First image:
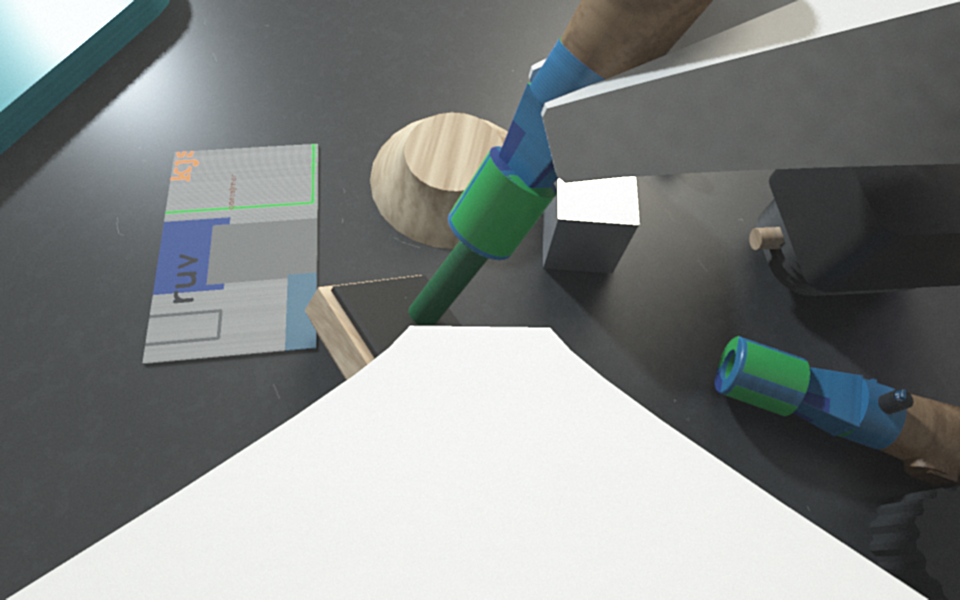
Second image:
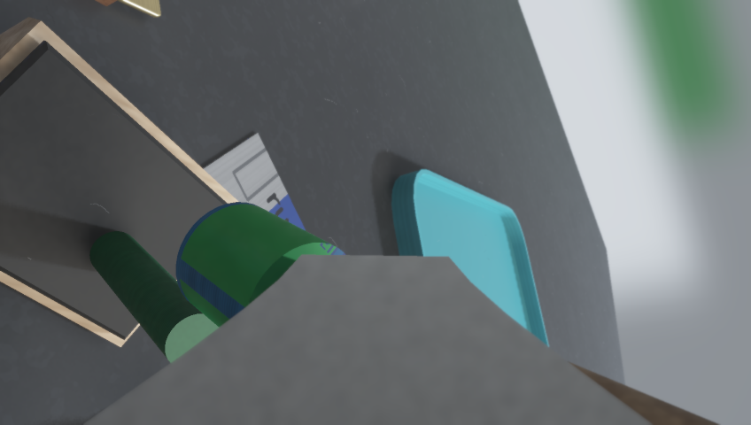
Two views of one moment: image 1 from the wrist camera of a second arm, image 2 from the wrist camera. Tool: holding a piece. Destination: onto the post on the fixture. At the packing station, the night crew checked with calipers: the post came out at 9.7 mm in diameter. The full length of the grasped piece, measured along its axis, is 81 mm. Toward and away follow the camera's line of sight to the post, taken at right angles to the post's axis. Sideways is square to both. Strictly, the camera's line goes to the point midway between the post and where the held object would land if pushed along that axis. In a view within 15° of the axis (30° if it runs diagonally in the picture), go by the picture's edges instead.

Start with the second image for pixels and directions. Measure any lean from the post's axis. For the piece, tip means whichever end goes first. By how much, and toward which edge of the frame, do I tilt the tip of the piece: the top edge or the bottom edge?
3° toward the top edge
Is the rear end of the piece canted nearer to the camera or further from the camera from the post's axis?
further
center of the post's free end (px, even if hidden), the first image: (496, 220)
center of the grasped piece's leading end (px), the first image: (480, 234)
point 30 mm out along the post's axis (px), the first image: (565, 133)
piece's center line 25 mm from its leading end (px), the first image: (535, 154)
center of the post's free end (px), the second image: (194, 341)
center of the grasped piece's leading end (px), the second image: (230, 257)
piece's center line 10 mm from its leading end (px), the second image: (264, 279)
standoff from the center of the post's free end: 1.0 mm
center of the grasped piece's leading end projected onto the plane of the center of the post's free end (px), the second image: (227, 255)
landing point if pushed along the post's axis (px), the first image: (478, 237)
